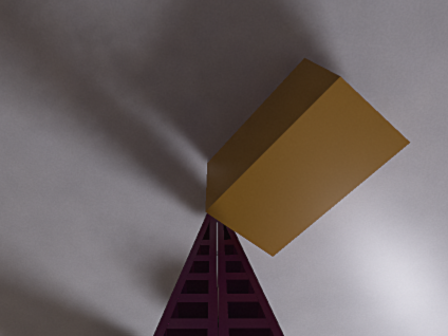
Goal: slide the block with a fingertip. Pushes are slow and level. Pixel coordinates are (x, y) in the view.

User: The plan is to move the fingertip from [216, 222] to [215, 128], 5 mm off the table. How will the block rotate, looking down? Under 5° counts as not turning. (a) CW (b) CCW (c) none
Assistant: a
